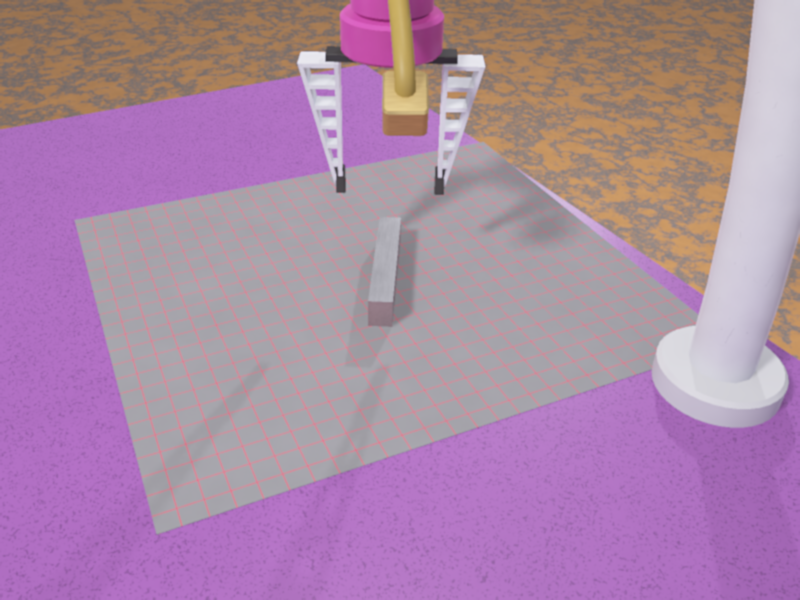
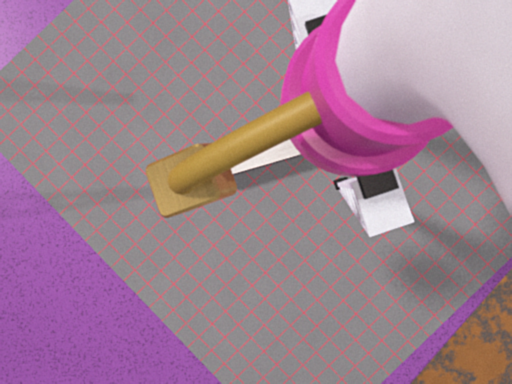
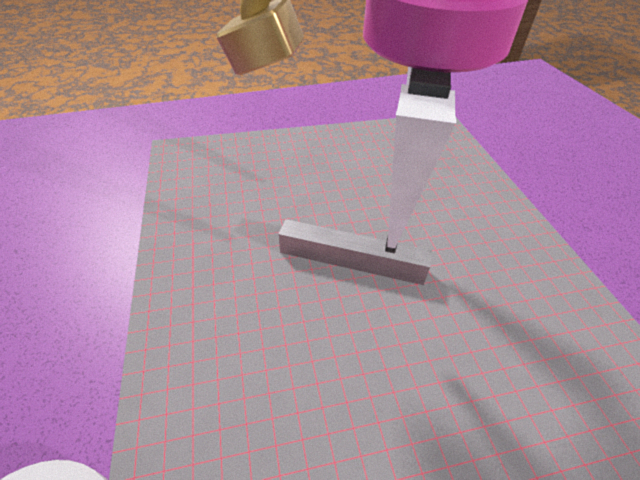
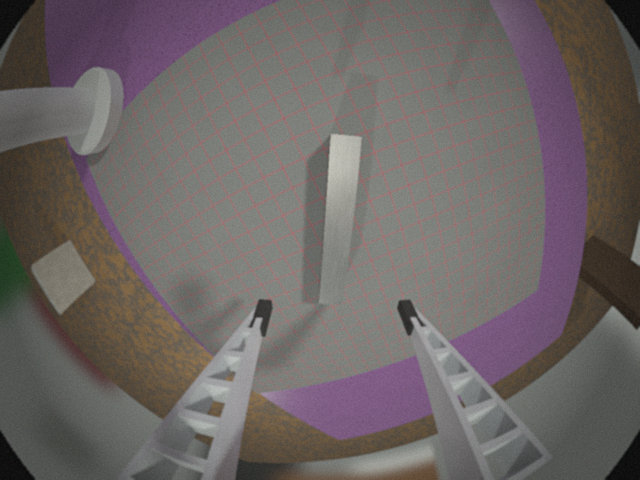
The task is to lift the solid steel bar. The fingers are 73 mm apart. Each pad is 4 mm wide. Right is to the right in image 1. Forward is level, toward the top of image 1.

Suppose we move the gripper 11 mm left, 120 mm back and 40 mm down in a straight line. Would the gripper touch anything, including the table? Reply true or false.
false
